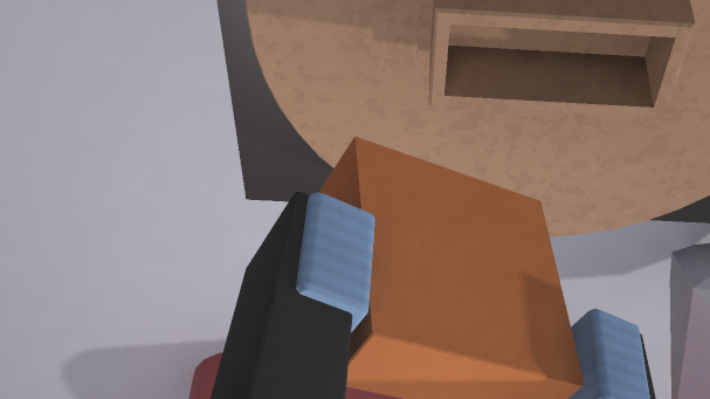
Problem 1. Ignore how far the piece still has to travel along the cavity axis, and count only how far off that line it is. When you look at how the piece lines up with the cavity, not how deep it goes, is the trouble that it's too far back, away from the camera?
Yes
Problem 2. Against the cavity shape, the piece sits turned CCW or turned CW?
CW
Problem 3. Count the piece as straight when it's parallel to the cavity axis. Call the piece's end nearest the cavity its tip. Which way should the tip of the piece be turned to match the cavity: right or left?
Right
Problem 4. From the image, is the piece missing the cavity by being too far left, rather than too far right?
Yes
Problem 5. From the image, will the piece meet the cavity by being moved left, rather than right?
No
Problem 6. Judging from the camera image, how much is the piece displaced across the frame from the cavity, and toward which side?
17.8 mm toward the left
